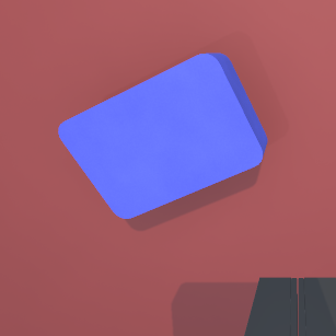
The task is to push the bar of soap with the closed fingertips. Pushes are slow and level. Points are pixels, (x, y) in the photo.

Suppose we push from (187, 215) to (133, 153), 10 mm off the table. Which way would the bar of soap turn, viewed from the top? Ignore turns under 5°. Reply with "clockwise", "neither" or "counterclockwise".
clockwise
